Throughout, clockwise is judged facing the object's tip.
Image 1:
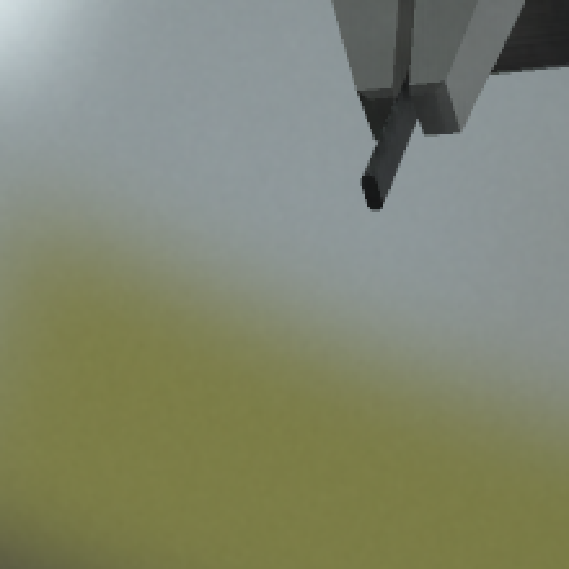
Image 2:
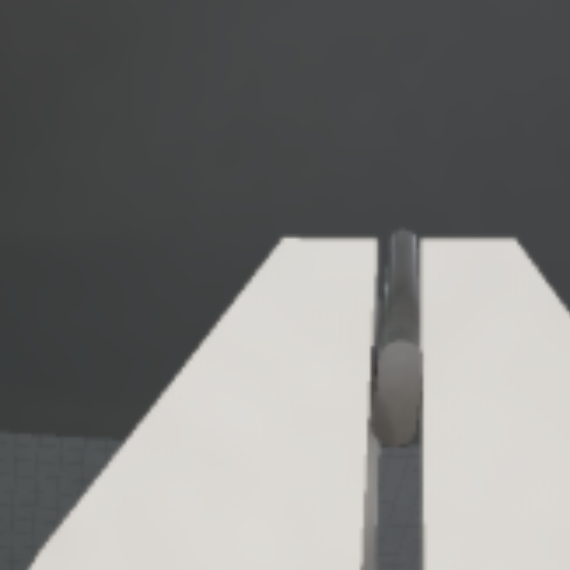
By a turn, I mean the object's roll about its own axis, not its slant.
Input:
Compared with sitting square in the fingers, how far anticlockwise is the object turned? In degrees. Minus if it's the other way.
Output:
6
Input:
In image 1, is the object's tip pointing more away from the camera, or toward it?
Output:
toward
